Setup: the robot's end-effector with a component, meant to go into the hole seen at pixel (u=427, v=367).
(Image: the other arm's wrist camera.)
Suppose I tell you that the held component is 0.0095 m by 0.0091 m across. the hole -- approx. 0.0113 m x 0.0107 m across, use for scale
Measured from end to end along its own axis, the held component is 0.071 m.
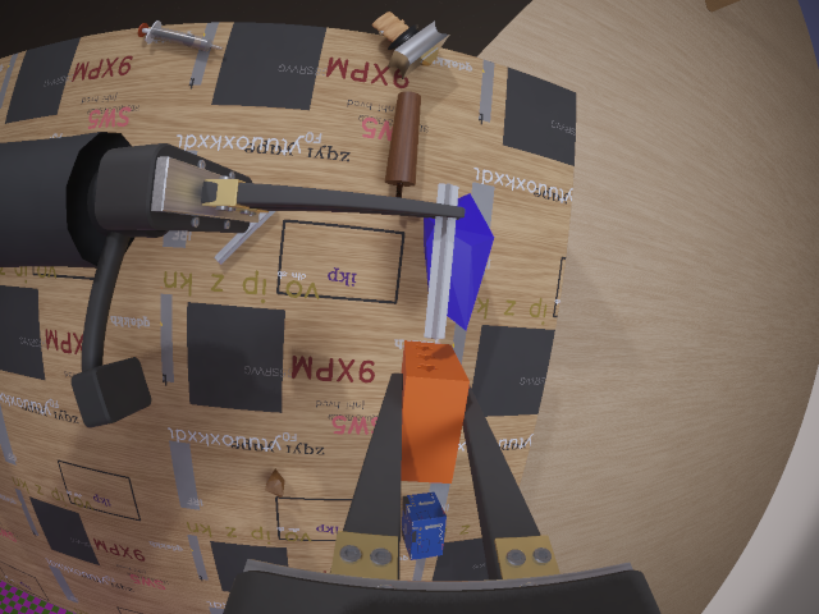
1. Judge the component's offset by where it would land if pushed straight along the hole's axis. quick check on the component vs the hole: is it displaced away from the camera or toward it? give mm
away from the camera, 9 mm

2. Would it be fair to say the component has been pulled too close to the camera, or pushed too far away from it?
pushed

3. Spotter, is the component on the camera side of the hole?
No

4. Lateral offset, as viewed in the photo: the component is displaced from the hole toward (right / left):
Right

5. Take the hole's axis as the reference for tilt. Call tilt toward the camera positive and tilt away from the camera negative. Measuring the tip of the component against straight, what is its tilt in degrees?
+3.4°
